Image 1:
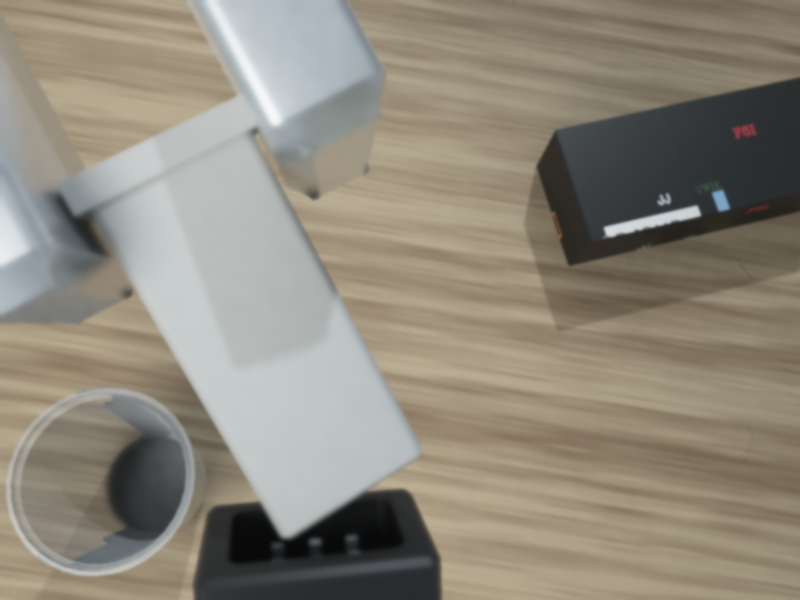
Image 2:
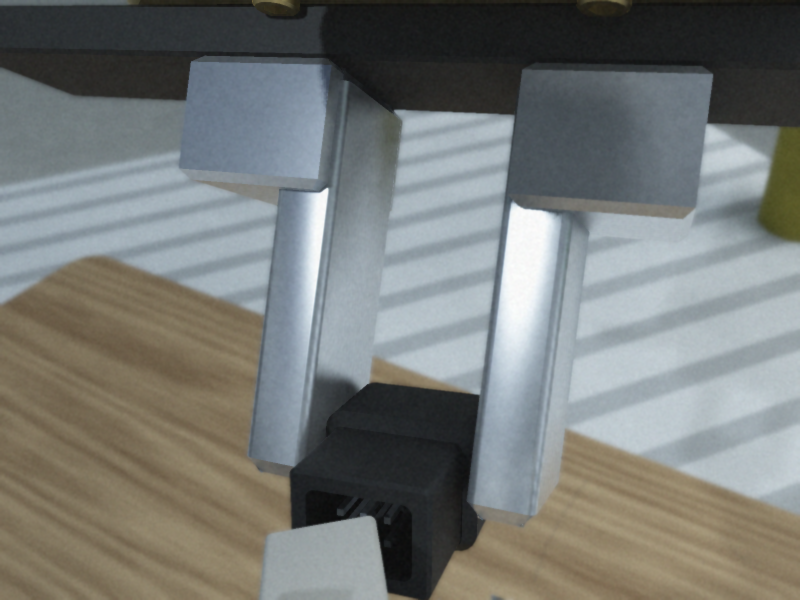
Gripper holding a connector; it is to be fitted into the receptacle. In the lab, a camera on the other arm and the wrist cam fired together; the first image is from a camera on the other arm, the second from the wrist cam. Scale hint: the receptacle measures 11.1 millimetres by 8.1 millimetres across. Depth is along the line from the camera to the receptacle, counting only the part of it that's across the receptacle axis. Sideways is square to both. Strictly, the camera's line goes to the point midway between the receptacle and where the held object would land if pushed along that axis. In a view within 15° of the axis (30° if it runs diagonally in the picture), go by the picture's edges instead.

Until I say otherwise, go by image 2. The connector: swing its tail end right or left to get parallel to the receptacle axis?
left

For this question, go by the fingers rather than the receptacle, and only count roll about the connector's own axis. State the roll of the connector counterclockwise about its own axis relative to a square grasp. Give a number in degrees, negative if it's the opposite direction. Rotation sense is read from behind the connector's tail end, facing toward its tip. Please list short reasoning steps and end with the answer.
Across its tip, its midline runs from (271, 567) to (380, 547)
Square in the fingers, that would run from (270, 560) to (380, 554)
So it's rolled about 8° counterclockwise
Answer: +8

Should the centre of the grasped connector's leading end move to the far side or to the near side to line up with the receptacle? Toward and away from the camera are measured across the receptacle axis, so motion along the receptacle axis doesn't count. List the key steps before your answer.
Image 2: tip at (325, 557), receptacle at (357, 535)
Image 1: tip at (345, 482), receptacle at (314, 528)
Let g be the gap along the axis, d the offset away from image 2's camera, and s the offset to the right in image 2
s ≈ -1.1 mm
In image 2 it looks 3.4 mm out along the axis: 0.6 g + 0.8 d + 0.01 s = 3.4
In image 1 it looks 2.9 mm out along the axis: 0.91 g + 0.35 d + 0.22 s = 2.9
Solving: g = 2.5 mm, d = 2.4 mm
Answer: near side

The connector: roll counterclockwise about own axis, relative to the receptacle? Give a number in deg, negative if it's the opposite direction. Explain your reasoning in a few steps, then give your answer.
Across its tip, its midline runs from (271, 567) to (380, 547)
Matched to the receptacle, that would run from (270, 560) to (380, 554)
So it's rolled about 8° counterclockwise
Answer: +8

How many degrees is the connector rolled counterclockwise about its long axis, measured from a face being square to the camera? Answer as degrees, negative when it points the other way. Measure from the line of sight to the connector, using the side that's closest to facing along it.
+8
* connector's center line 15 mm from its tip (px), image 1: (236, 288)
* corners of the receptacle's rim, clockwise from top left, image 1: (232, 512), (389, 497), (407, 547), (225, 566)
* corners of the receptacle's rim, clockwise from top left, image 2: (304, 488), (412, 506), (411, 583), (307, 562)
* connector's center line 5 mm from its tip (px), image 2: (326, 589)
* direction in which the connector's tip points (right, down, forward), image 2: [-0.11, -0.25, 0.96]
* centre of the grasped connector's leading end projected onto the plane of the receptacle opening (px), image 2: (336, 544)
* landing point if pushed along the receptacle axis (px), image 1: (347, 516)
